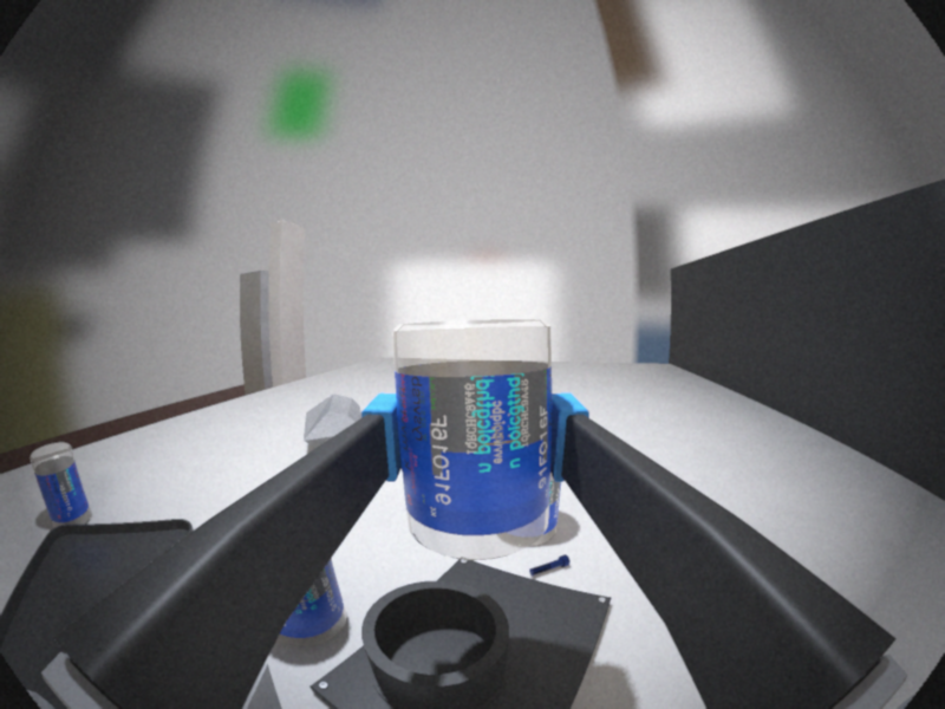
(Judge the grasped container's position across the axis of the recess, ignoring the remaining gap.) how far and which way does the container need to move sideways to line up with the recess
19.1 mm left

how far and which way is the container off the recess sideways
19.1 mm right

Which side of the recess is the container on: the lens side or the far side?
the far side

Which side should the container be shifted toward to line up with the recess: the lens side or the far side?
the lens side

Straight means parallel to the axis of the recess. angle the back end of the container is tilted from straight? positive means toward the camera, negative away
-3°

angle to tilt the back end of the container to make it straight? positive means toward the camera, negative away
+3°

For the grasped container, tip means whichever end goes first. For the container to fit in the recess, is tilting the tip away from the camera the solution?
Yes
